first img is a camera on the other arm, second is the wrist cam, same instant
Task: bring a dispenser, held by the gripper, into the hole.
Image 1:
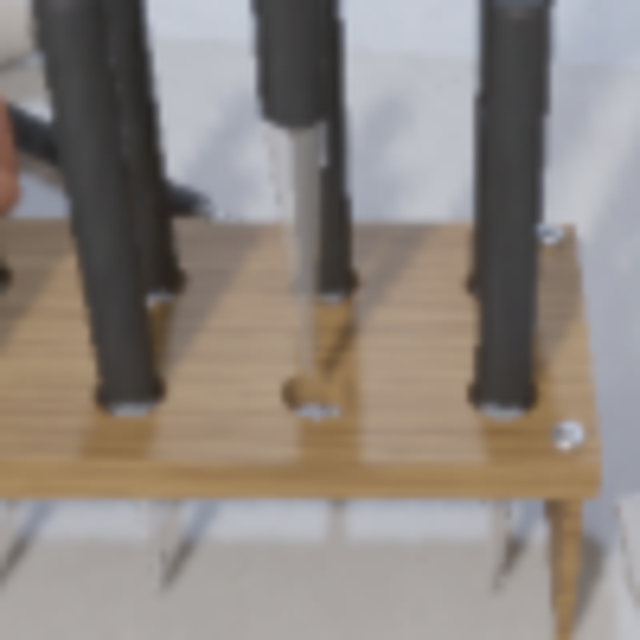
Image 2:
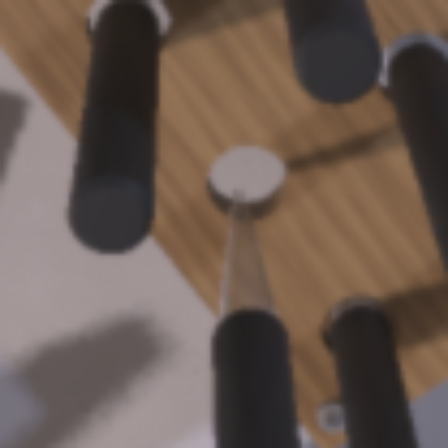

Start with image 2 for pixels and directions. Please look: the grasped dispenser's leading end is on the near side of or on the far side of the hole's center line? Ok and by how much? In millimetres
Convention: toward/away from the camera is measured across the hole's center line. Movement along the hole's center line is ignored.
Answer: near side, 0.5 mm

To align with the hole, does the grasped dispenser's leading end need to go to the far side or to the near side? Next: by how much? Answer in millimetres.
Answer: far side, 0.5 mm

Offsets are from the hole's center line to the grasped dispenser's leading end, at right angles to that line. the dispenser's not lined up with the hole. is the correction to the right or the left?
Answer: to the right

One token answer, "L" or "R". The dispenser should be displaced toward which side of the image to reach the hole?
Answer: R
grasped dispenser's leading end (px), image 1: (309, 374)
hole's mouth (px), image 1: (317, 393)
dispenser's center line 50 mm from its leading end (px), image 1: (292, 102)
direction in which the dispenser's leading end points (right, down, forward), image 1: [-0.04, 0.72, 0.69]
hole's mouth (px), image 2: (248, 184)
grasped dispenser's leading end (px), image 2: (239, 194)
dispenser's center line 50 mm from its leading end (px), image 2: (250, 347)
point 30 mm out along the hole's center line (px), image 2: (255, 266)
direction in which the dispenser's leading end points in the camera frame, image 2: [0.00, -0.38, 0.93]
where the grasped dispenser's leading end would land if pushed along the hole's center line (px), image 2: (238, 182)
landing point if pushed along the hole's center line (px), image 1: (310, 397)
